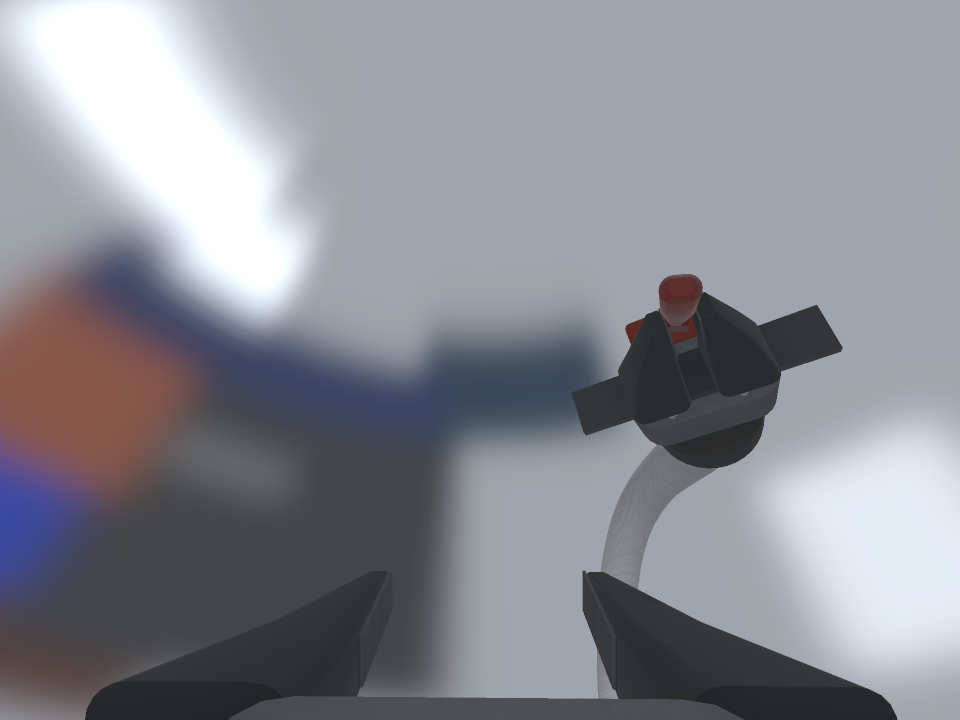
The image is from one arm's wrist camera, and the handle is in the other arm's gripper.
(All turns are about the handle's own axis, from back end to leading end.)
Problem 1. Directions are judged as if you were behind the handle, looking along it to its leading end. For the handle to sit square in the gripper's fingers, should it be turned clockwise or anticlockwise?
clockwise
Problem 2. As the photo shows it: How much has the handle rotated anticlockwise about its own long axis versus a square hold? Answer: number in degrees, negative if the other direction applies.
-18
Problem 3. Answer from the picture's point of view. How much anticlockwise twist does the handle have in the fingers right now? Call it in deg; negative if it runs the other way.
-18
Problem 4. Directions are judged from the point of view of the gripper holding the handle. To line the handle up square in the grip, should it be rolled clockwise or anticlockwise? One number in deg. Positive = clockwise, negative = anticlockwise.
18
